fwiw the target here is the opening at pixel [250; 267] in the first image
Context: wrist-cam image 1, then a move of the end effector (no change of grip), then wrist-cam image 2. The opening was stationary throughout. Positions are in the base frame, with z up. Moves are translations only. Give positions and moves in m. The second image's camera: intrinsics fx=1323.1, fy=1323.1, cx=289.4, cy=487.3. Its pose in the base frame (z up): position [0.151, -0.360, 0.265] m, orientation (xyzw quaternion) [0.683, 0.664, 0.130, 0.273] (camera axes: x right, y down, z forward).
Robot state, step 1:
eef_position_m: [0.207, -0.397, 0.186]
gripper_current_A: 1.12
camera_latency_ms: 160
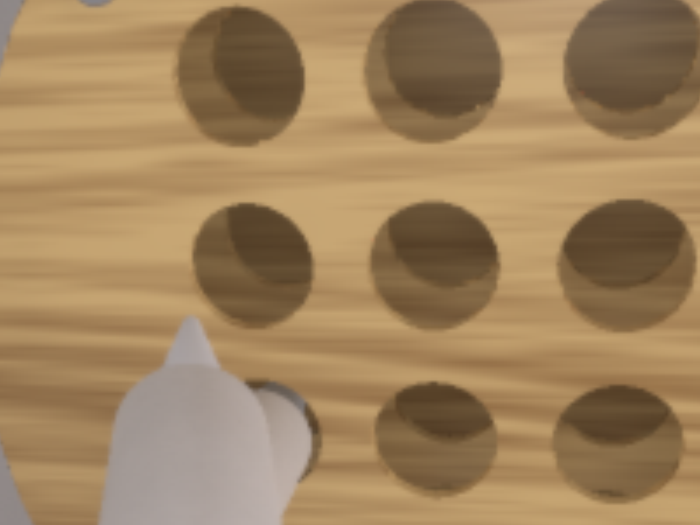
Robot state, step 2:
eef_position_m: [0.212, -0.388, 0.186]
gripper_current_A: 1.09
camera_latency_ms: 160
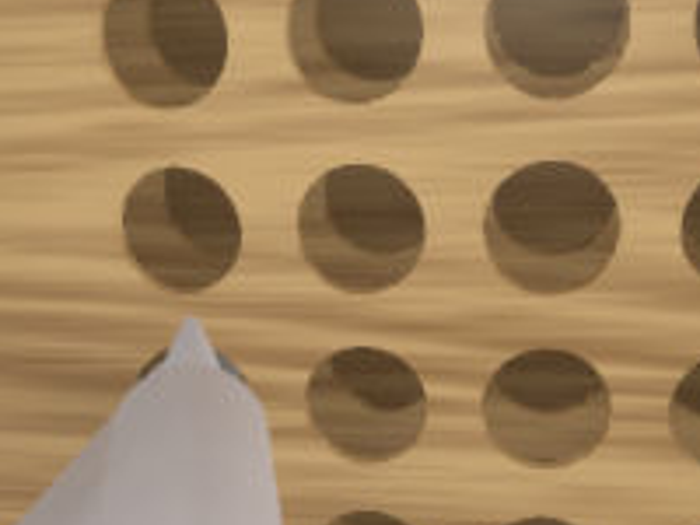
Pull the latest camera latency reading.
160 ms

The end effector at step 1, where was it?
[0.207, -0.397, 0.186]

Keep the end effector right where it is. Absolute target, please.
[0.212, -0.388, 0.186]
